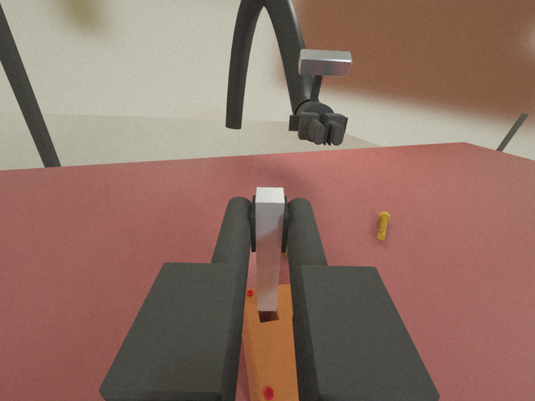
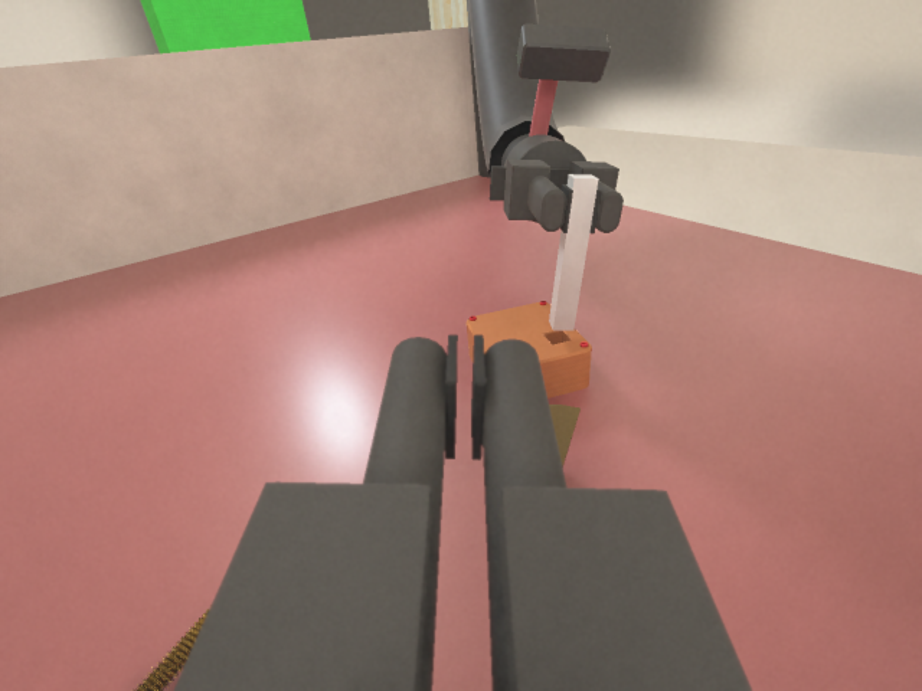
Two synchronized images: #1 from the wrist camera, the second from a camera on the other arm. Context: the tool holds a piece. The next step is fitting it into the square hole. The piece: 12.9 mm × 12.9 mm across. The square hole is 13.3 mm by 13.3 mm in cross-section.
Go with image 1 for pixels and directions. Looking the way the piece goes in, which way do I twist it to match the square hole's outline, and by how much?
Counterclockwise, 14°
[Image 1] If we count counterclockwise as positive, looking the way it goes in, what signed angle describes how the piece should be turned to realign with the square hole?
14°
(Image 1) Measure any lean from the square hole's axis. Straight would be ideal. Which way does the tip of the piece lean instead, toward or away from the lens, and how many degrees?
Away from the lens, 5°
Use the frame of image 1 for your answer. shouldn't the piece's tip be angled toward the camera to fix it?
yes
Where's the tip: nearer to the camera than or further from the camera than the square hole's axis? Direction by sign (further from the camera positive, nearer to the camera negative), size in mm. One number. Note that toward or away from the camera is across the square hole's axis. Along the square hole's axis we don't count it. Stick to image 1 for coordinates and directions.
+1.1
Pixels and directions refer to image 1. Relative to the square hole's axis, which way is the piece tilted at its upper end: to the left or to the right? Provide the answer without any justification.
left
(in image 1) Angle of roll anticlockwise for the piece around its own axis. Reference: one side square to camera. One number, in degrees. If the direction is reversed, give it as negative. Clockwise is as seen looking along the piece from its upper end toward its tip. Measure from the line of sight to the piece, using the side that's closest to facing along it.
+1
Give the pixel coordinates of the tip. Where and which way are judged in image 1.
(266, 301)
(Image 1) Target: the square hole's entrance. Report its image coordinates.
(267, 311)
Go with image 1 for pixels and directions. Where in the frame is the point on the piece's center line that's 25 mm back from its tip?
(267, 279)
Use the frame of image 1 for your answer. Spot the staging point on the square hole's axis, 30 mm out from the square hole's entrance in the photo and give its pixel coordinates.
(274, 284)
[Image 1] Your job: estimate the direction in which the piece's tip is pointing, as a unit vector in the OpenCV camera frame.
[-0.02, 0.83, 0.56]
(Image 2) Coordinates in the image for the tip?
(561, 325)
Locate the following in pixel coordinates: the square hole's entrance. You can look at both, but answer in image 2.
(557, 336)
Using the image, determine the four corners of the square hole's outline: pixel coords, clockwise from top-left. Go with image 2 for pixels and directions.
(543, 333), (562, 329), (571, 339), (552, 344)
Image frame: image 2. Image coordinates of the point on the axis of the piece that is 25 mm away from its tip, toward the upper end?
(566, 288)
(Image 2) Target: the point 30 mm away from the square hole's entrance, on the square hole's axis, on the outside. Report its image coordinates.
(558, 294)
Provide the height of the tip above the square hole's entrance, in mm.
8.8
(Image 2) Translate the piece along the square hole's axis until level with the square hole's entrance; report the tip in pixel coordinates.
(560, 337)
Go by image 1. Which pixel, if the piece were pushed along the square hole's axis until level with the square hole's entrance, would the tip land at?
(265, 309)
